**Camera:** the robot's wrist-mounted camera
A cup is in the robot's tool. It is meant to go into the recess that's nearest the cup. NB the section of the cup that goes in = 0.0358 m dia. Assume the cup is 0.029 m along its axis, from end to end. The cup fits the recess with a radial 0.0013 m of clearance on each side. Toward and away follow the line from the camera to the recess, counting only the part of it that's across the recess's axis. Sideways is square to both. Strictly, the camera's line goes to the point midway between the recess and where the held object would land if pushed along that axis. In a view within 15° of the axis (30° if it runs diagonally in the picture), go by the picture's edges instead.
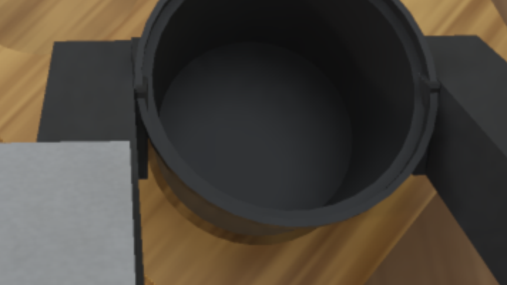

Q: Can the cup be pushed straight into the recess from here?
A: Yes. It's lined up and straight, so guide it straight in.
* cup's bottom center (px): [253, 132]
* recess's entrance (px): [252, 136]
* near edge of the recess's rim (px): [201, 229]
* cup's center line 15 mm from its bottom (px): [268, 106]
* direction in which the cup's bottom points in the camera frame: [0.01, 0.36, 0.93]
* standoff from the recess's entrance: 1.8 mm
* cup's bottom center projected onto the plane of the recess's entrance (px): [252, 135]
